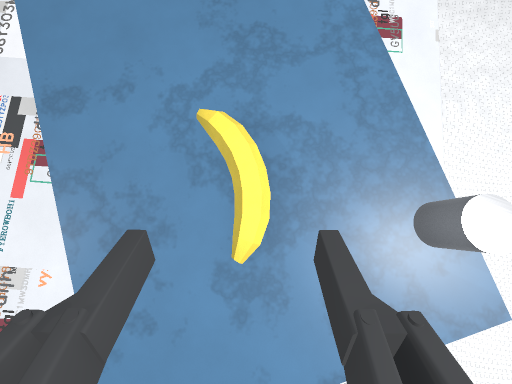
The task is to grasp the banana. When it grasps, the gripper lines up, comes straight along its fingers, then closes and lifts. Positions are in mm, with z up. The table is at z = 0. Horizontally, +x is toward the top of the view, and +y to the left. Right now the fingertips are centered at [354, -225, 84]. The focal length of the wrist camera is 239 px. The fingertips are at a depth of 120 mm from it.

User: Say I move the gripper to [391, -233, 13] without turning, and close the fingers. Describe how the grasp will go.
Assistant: It's held firmly, and lifts cleanly.

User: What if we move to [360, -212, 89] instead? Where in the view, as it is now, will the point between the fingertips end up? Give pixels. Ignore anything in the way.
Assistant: [207, 233]

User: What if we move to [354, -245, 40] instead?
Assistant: [269, 241]

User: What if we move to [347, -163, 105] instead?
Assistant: [78, 266]

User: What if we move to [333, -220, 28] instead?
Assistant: [233, 269]
